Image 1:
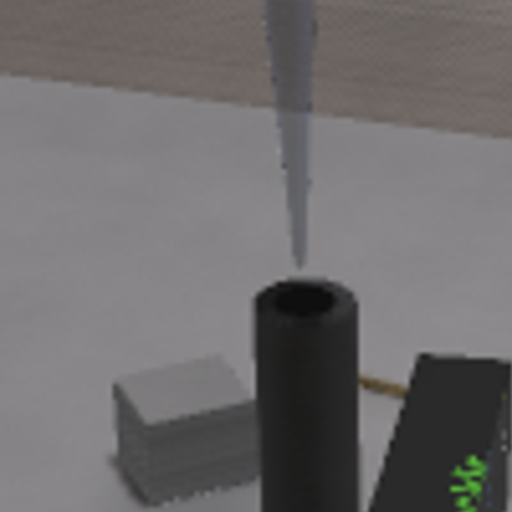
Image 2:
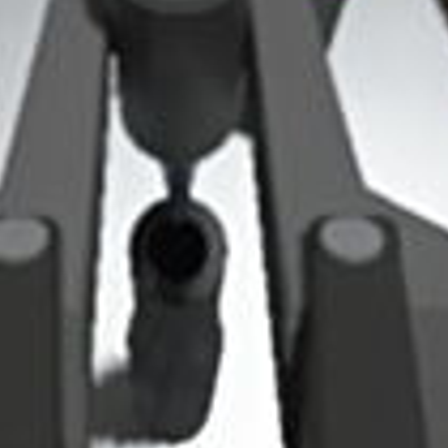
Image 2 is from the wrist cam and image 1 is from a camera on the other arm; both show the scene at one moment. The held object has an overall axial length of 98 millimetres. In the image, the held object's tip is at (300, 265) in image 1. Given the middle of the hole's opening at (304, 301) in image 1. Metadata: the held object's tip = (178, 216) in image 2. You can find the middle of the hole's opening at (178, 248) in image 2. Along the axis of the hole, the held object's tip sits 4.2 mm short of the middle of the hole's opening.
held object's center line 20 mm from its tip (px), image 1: (294, 140)
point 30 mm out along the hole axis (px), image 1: (299, 113)
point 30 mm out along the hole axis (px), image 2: (179, 197)
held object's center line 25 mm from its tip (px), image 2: (178, 166)
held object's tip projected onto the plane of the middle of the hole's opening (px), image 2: (178, 223)
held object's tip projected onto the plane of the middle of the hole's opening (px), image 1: (300, 290)

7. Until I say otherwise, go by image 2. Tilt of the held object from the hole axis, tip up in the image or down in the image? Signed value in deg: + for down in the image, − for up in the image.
1.2

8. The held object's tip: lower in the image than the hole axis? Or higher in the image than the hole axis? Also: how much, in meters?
0.0035 m higher

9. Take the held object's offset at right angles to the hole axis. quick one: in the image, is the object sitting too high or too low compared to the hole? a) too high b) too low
a

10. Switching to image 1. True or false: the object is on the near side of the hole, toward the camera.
False

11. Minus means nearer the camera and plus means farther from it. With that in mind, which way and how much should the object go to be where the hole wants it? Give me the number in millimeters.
-3.5 mm

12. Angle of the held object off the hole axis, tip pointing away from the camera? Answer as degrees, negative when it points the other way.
-1.1
